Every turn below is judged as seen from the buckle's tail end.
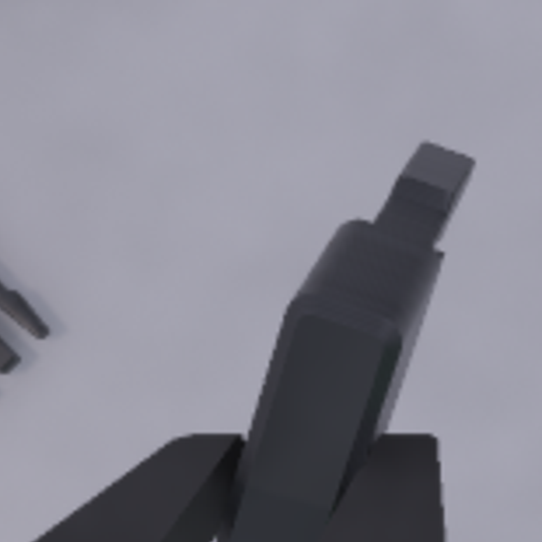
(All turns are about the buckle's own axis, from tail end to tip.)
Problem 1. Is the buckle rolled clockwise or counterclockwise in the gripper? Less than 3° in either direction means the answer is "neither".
clockwise
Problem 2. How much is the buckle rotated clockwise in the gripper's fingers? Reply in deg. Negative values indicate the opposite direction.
21
